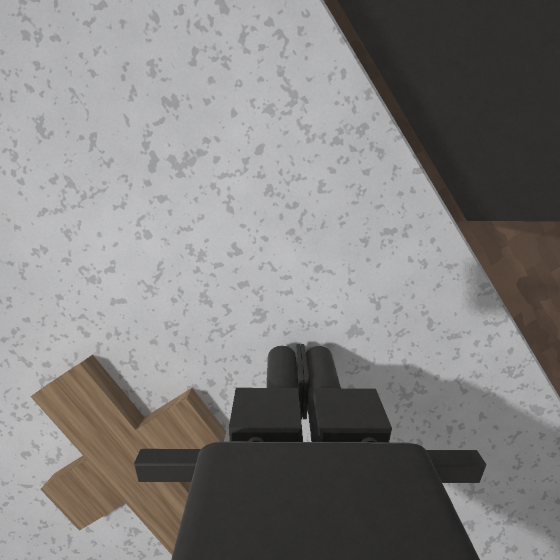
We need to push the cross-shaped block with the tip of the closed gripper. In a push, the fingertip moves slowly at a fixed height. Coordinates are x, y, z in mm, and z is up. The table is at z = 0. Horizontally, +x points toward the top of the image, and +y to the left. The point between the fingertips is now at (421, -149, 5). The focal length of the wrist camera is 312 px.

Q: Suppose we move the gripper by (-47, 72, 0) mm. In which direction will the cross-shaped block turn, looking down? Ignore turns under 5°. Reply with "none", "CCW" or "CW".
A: none

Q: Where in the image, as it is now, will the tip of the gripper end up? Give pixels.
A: (154, 449)

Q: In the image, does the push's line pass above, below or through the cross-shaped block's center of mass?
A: Through it

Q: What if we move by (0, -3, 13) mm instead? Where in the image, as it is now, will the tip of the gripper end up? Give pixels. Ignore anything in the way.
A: (308, 376)
